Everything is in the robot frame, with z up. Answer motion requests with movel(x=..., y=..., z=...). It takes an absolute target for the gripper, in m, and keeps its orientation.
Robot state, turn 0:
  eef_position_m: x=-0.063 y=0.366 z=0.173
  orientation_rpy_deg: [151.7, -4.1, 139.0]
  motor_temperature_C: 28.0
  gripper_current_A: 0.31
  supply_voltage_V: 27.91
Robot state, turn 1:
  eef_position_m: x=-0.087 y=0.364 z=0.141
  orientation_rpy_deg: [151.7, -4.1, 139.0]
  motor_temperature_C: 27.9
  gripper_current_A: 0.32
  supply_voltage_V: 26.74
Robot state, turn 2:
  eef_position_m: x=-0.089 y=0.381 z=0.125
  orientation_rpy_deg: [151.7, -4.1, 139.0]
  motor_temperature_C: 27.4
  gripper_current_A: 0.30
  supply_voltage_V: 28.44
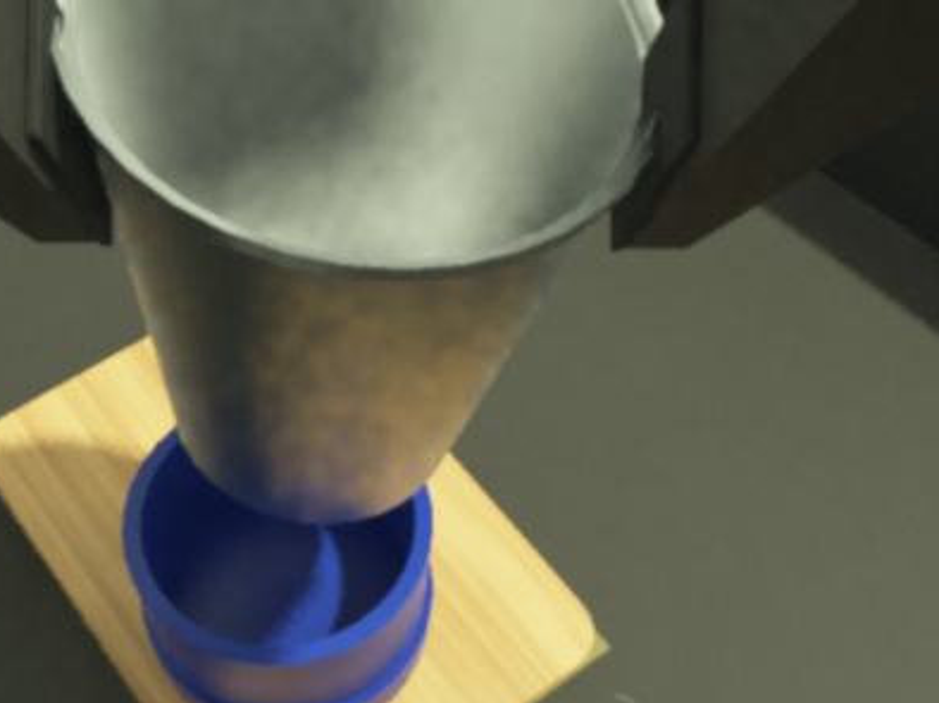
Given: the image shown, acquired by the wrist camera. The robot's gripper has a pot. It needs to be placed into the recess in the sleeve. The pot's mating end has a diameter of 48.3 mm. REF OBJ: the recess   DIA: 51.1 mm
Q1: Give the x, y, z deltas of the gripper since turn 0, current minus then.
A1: x=-0.026 y=0.015 z=-0.048
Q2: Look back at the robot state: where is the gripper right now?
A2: x=-0.089 y=0.381 z=0.125
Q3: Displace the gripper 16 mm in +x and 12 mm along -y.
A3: movel(x=-0.073, y=0.369, z=0.125)
